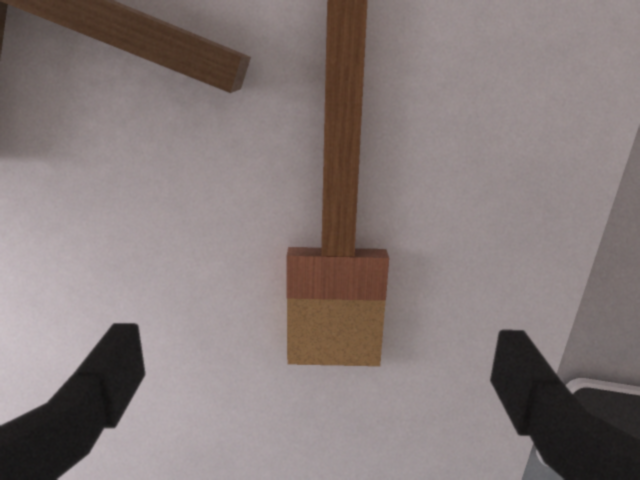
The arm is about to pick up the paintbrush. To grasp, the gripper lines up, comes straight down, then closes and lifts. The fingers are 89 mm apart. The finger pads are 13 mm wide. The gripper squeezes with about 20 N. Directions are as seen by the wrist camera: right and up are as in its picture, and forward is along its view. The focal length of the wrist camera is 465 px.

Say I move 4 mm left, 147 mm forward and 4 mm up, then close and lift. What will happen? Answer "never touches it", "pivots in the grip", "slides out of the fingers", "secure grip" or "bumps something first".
secure grip

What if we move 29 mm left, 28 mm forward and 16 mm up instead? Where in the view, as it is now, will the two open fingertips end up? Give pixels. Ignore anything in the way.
(85, 277) and (369, 281)

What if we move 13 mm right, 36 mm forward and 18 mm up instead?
(224, 268) and (492, 273)
